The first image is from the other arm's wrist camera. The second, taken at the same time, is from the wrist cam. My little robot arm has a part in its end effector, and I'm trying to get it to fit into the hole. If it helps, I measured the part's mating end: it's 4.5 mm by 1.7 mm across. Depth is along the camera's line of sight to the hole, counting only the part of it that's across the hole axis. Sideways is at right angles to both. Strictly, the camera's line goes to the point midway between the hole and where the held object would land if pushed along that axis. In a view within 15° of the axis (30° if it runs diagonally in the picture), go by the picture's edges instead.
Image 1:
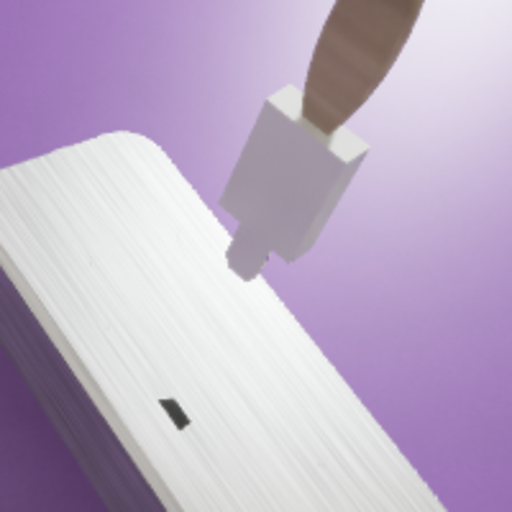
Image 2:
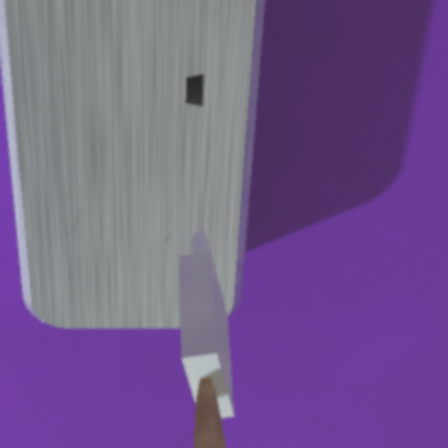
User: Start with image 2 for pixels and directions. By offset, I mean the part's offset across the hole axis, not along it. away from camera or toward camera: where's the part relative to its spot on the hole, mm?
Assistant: away from camera, 1.2 mm

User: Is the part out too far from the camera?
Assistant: Yes

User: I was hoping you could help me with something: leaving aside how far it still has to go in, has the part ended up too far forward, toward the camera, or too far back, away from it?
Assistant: back

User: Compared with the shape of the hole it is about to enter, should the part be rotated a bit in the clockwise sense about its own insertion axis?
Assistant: Yes

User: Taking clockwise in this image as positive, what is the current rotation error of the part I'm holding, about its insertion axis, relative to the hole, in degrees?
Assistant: -12.5°

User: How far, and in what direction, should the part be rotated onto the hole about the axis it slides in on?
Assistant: 12.5 degrees clockwise
